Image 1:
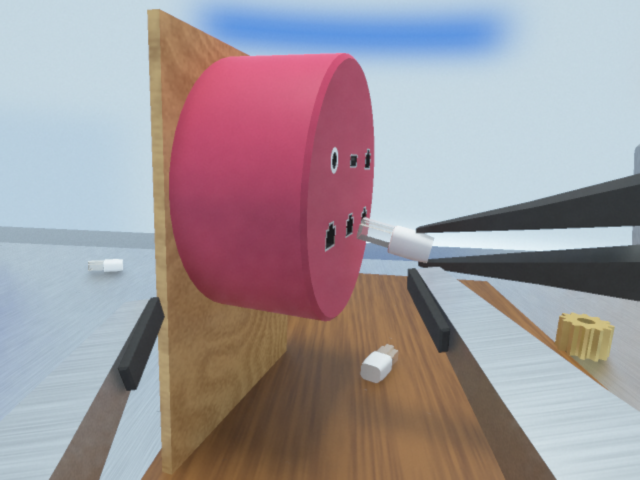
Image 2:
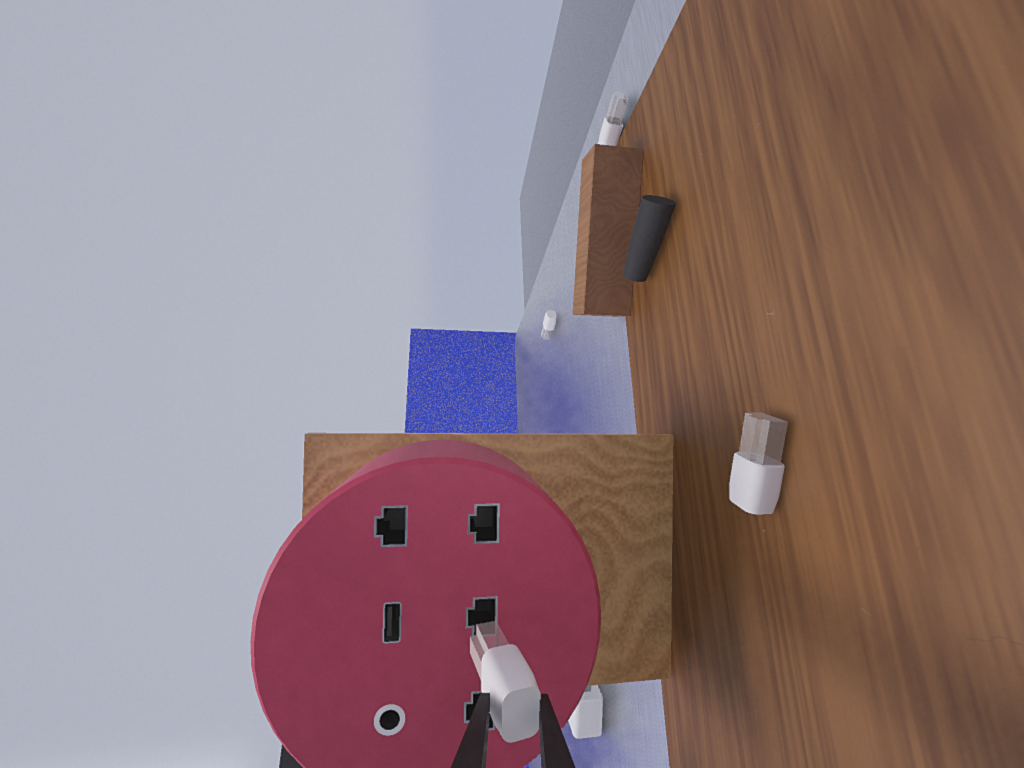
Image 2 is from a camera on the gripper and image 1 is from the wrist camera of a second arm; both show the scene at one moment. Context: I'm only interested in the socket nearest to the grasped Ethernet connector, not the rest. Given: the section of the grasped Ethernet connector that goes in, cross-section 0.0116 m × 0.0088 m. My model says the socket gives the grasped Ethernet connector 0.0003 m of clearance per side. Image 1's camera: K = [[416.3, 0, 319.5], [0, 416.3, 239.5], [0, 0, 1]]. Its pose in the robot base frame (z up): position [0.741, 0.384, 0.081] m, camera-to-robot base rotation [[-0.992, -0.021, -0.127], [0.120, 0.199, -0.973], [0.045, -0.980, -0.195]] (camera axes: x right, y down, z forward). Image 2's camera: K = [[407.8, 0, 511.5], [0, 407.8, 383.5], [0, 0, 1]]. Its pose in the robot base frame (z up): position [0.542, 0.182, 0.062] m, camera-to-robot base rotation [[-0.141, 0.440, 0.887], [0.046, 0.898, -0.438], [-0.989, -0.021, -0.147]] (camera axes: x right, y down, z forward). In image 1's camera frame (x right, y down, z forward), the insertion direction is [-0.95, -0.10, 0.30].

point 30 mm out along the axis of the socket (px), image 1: [413, 233]
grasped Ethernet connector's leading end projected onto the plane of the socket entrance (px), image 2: [484, 629]

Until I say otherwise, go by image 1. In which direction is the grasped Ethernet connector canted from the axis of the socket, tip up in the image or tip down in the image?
up

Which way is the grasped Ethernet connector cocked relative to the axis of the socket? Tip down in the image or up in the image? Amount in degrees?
up, 10.7°
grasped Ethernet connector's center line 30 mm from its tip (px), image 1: [424, 248]
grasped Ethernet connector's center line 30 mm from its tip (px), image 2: [517, 706]
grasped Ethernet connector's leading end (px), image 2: [486, 640]
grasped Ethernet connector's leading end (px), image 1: [360, 229]
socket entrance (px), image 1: [349, 226]

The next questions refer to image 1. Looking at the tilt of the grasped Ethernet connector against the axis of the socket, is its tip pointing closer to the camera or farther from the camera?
closer

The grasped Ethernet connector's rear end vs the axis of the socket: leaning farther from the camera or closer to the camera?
farther
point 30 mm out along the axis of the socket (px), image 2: [494, 677]
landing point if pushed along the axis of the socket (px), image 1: [347, 228]
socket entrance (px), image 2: [484, 616]

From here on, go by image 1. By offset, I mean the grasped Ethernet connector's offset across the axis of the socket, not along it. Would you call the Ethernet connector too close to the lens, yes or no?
Yes

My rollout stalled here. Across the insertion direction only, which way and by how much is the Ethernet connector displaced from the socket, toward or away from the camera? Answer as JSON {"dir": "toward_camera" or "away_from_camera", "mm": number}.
{"dir": "toward_camera", "mm": 4.2}
